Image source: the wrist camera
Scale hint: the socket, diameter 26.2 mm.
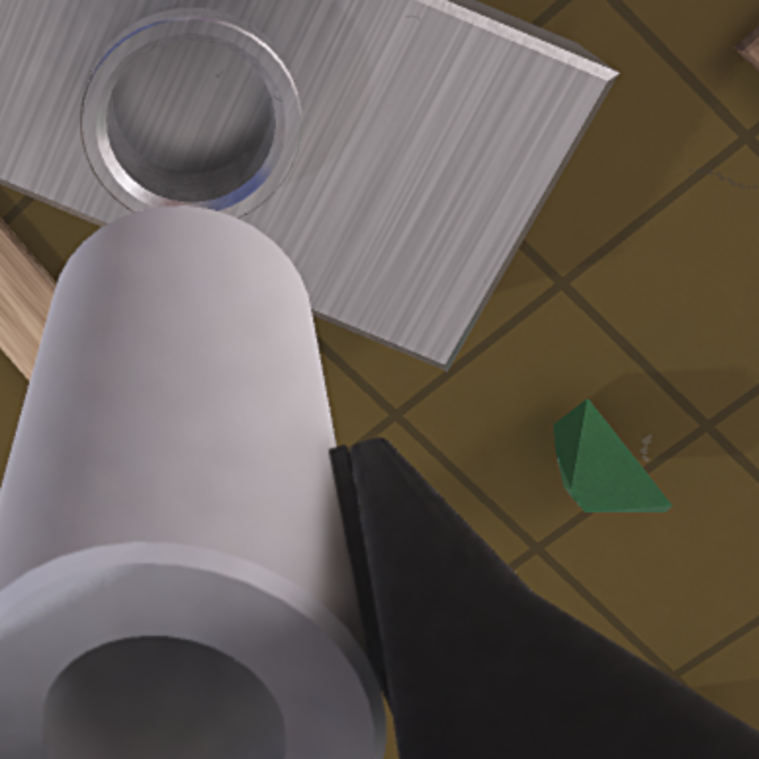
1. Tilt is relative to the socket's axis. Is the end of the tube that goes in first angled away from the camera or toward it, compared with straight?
toward
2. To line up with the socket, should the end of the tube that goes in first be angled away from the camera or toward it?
away
